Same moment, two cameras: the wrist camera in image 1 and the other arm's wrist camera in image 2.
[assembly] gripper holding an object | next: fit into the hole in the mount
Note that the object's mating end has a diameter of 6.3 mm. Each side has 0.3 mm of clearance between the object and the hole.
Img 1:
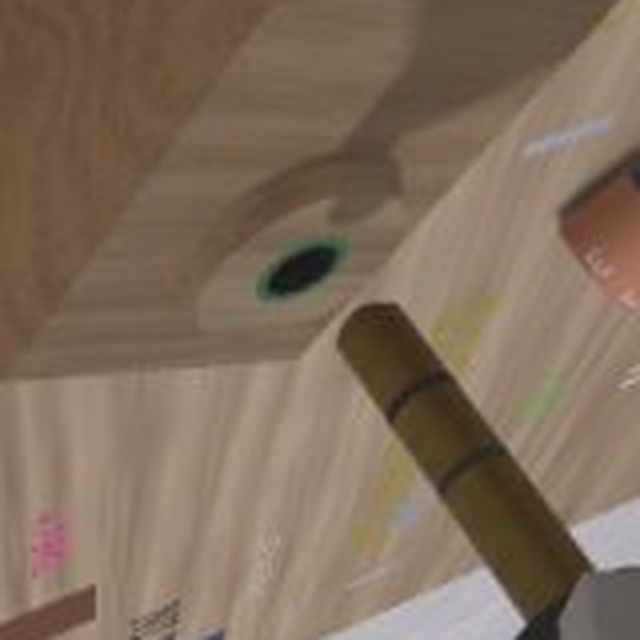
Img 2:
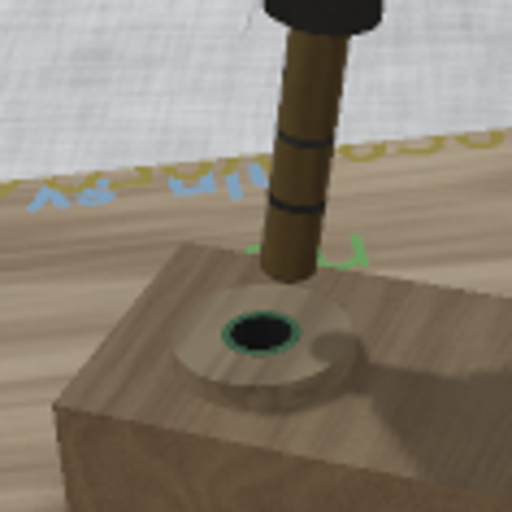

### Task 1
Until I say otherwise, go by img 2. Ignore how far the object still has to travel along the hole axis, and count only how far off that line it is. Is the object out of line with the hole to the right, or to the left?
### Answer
right

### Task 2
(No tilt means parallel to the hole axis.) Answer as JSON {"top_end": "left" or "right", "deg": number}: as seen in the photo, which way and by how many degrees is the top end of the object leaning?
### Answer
{"top_end": "right", "deg": 9.1}

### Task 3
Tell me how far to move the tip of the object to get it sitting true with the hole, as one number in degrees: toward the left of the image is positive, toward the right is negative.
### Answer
-9.1°

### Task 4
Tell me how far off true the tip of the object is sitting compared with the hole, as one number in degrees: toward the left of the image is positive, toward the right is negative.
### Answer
9.1°

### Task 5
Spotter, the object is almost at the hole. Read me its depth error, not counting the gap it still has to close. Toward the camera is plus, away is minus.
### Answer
+0.8 mm

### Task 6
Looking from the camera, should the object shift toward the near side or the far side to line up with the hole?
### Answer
Far side
